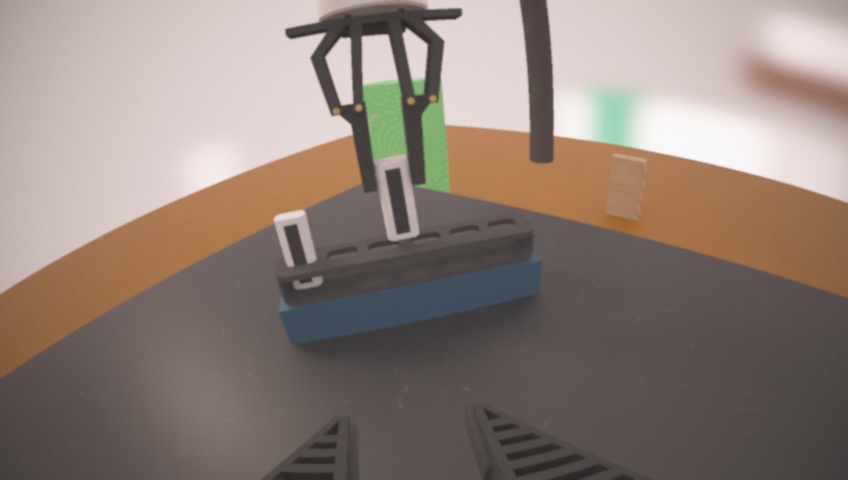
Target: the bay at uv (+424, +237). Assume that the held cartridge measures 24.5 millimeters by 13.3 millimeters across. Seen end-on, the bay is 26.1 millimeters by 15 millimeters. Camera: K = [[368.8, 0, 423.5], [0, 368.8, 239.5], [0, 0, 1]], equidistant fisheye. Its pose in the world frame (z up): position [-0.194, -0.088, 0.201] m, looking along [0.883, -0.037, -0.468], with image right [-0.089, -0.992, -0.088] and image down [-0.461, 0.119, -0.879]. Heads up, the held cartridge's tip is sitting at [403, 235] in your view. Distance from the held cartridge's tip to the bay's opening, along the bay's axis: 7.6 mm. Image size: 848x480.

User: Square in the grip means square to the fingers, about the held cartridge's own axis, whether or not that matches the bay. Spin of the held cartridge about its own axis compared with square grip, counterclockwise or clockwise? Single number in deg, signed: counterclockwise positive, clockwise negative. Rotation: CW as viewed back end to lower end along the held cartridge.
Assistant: 0.0

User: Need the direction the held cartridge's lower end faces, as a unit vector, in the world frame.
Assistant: [0.03, -0.05, -1.00]

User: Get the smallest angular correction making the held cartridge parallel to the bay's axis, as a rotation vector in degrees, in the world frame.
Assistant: [3, 1, 0]

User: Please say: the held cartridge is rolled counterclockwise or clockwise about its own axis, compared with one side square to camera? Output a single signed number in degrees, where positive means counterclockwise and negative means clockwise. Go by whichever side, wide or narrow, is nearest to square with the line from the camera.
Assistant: 2.3

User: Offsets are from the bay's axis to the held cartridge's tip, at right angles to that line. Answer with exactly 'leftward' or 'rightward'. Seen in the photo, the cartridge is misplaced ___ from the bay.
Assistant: leftward

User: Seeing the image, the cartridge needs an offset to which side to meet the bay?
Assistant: The right

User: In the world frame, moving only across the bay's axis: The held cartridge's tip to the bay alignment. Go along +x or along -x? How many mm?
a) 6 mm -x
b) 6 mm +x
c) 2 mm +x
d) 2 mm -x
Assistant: b

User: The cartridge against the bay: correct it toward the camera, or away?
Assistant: away

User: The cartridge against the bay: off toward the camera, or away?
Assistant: toward the camera

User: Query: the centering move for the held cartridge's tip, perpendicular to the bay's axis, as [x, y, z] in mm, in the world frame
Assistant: [6.4, -16.6, 0.0]

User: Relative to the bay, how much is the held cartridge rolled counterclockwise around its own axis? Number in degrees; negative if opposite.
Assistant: -2.6

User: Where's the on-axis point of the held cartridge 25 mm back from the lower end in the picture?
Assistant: [398, 206]

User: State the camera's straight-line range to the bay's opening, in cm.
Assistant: 29.8 cm

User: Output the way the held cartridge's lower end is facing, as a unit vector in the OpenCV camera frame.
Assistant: [0.13, 0.86, 0.49]

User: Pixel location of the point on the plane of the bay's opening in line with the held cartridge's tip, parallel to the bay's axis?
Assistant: [404, 243]
